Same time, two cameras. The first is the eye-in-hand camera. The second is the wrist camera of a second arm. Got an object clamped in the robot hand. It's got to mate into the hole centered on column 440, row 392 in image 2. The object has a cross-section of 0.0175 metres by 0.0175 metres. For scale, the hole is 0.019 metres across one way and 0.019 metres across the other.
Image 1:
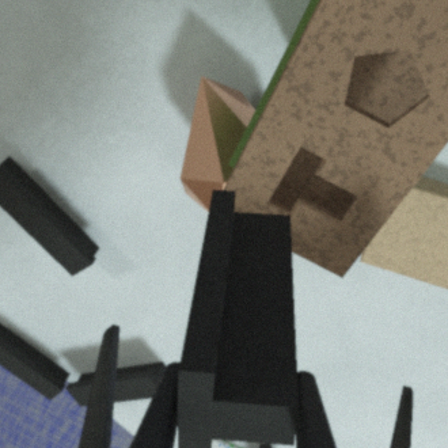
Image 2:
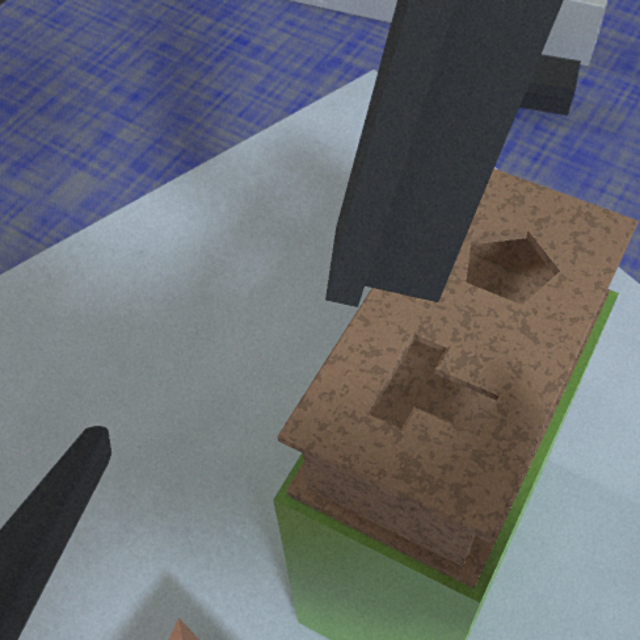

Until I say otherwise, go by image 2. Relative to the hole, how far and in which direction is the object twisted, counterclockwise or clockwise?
It's twisted 22° counterclockwise.
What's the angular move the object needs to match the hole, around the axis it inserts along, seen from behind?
22 degrees clockwise
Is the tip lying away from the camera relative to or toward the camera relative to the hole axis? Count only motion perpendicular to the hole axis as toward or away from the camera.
Away
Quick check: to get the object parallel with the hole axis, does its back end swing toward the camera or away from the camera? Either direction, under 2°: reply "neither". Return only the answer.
Toward
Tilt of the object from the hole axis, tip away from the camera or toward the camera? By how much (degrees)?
12° toward
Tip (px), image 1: (250, 227)
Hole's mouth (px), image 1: (316, 193)
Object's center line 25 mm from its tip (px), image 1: (246, 284)
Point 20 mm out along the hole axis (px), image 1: (301, 240)
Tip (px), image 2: (385, 274)
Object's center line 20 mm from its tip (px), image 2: (420, 170)
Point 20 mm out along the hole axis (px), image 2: (450, 328)
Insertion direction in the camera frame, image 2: [0.01, 0.53, 0.85]
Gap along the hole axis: 25.5 mm
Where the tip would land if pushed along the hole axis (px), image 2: (381, 361)
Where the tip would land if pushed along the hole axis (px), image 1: (275, 168)
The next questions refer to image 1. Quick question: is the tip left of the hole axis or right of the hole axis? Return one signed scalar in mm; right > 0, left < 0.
-12.0
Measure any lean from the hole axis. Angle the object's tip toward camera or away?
toward
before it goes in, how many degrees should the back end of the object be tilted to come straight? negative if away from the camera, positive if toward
-14°
